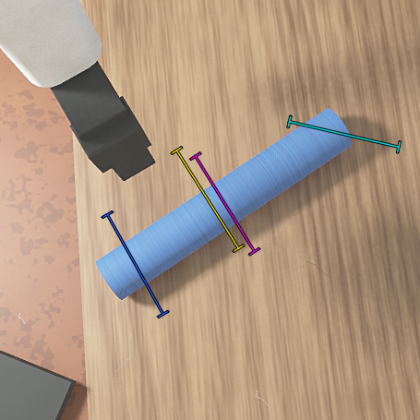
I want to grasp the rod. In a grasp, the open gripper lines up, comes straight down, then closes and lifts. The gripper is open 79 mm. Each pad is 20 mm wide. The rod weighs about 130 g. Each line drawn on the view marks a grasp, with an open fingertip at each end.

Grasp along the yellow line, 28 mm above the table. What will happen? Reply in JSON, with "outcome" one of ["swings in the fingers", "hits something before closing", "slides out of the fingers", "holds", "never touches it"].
{"outcome": "slides out of the fingers"}
